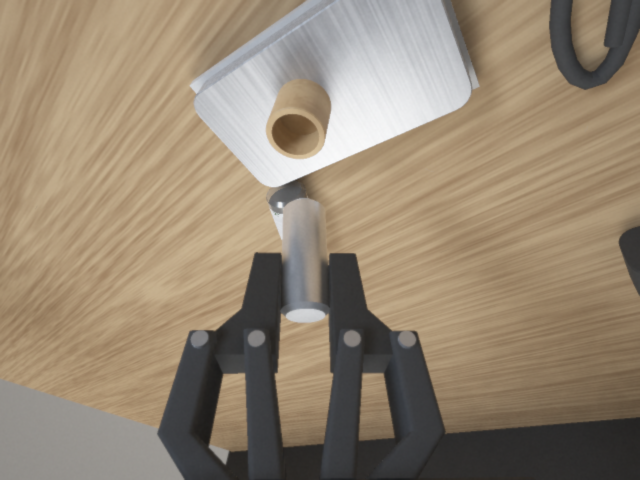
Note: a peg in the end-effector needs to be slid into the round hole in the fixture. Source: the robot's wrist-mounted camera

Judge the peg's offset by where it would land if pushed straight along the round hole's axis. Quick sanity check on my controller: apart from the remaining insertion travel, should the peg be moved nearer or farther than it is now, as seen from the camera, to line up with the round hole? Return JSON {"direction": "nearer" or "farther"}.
{"direction": "nearer"}

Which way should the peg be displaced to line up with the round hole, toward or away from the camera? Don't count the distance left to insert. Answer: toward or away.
toward

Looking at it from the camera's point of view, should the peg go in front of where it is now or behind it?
front

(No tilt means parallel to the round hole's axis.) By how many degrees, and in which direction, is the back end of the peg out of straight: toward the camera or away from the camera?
6°, away from the camera

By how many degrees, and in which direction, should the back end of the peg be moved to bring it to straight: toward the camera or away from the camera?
6°, toward the camera

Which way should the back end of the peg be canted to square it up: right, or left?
It should be canted left.

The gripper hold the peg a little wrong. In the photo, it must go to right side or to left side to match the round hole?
Left side

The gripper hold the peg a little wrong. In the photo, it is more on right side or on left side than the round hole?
Right side
